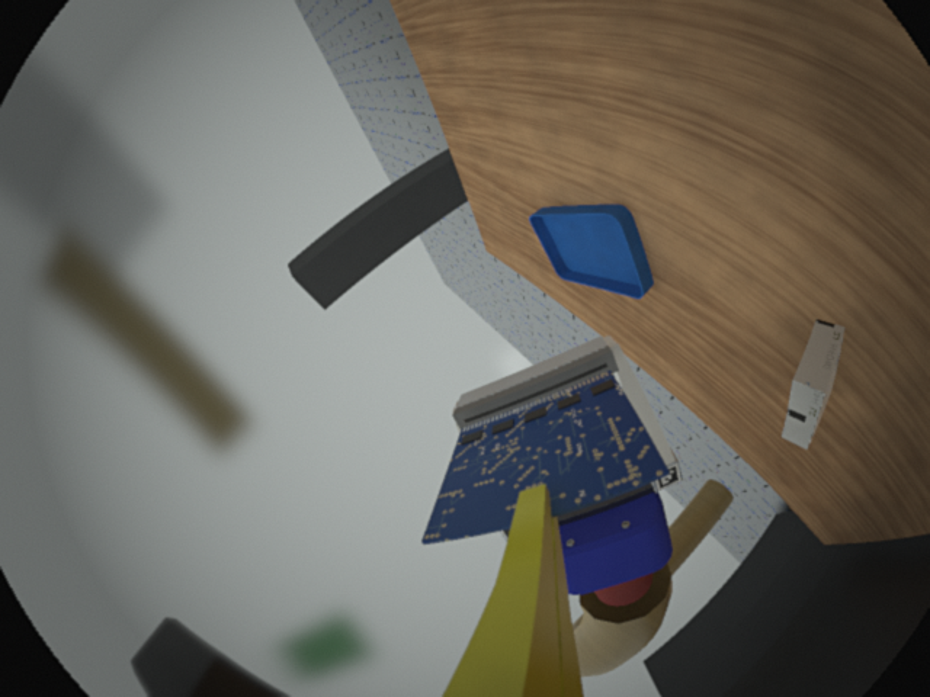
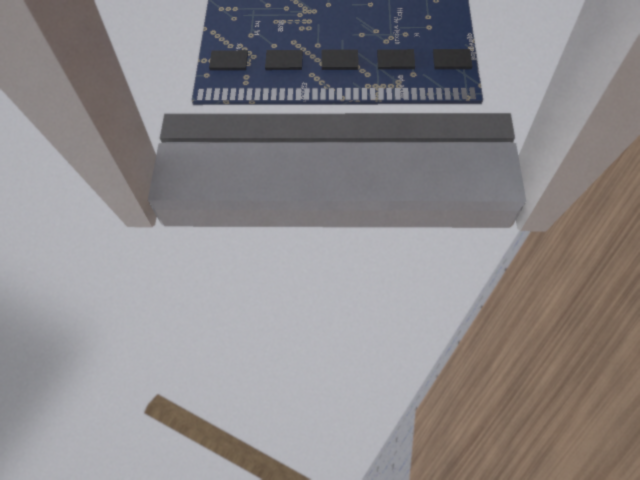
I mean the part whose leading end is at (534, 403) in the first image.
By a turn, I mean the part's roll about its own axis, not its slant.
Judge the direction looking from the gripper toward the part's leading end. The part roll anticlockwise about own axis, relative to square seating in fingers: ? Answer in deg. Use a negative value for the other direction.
0
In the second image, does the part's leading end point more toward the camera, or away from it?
Toward
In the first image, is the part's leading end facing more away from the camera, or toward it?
Away
